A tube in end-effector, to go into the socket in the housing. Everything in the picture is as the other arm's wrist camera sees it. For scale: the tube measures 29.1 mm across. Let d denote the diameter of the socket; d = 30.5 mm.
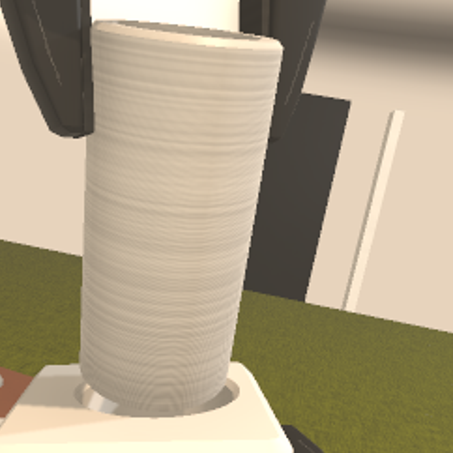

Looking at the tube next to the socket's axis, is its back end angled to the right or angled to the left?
right
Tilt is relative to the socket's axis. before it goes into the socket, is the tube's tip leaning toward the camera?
no
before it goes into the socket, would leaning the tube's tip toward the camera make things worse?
no
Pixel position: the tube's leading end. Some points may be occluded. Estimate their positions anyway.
x=154, y=365
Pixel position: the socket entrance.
x=157, y=388
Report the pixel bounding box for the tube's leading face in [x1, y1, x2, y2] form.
[79, 327, 227, 411]
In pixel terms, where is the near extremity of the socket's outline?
x=157, y=415
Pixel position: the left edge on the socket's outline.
x=80, y=390
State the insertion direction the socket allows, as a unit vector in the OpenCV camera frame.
[0.01, 0.99, 0.17]
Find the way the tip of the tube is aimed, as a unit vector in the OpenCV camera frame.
[-0.10, 0.88, 0.47]
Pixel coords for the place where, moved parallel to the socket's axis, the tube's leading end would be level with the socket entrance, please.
x=154, y=389
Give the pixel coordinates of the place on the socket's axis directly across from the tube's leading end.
x=156, y=364
